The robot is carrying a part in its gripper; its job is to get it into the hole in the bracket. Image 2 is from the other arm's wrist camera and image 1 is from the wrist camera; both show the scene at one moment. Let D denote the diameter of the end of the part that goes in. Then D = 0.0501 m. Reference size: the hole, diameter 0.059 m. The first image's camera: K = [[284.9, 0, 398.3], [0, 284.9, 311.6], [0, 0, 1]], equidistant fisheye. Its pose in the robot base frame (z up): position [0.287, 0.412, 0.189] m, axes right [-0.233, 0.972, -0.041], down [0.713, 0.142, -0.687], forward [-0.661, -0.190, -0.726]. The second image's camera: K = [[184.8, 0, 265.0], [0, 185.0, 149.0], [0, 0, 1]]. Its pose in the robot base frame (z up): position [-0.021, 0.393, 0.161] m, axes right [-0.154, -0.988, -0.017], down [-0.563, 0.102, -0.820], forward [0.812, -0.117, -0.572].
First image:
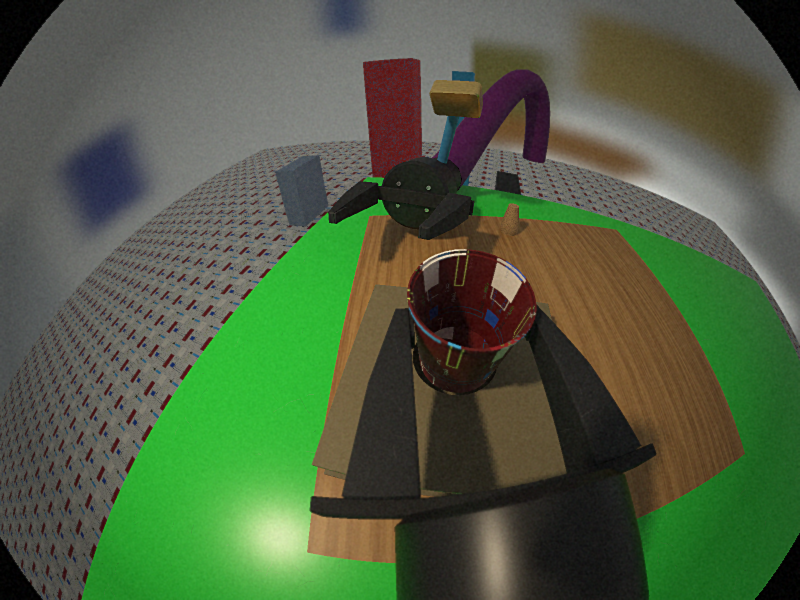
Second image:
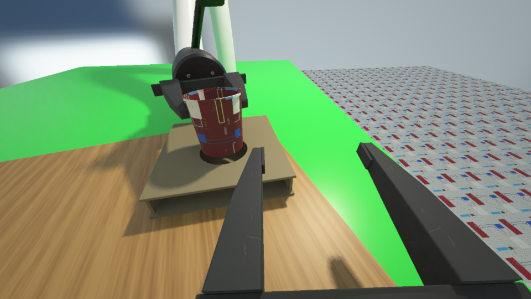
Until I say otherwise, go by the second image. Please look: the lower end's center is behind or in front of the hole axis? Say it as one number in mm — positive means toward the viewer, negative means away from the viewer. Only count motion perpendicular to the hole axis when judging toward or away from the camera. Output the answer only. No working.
-2.9
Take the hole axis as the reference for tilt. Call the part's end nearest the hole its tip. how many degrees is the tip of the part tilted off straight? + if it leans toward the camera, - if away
+6°
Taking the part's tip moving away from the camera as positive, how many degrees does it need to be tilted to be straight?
6°
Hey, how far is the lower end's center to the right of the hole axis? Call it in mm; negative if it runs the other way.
-0.5
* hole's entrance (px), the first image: (455, 356)
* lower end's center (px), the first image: (457, 357)
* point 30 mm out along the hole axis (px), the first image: (461, 328)
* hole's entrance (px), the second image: (223, 149)
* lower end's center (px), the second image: (223, 146)
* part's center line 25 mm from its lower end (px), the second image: (219, 127)
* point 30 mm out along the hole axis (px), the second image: (220, 128)
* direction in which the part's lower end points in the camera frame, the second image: [0.05, 0.88, 0.48]
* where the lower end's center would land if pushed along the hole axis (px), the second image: (223, 148)
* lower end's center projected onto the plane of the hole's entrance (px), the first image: (456, 360)
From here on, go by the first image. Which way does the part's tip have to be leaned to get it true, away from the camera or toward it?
Toward
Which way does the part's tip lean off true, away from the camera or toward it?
Away
